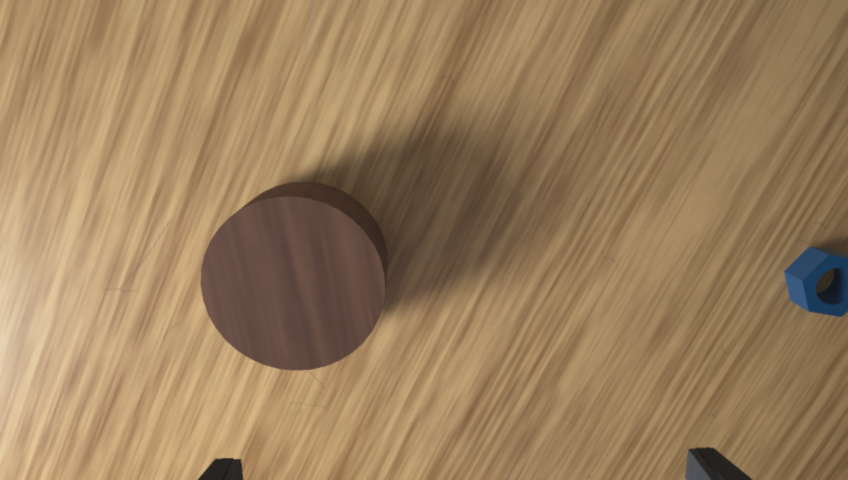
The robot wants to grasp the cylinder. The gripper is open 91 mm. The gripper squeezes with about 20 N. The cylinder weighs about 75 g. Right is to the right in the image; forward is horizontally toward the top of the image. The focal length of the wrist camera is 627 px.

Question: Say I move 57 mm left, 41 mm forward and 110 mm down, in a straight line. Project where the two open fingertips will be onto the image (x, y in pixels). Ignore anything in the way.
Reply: (153, 184) and (409, 180)

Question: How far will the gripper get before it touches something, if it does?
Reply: All the way

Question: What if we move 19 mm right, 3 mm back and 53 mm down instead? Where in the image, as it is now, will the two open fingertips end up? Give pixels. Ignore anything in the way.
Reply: (359, 367) and (673, 360)

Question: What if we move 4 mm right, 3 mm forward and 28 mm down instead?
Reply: (286, 391) and (653, 383)
